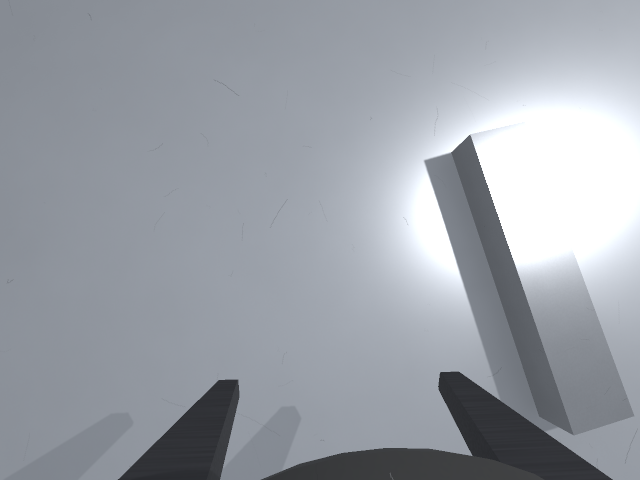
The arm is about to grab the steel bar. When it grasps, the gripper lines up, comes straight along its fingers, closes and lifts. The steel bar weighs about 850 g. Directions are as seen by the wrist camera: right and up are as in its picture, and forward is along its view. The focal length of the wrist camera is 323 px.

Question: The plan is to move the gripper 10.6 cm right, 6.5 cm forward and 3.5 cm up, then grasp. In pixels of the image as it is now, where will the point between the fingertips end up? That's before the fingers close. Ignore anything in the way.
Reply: [527, 265]

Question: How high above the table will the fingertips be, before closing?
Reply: 0.9 cm

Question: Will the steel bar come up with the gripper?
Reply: Yes
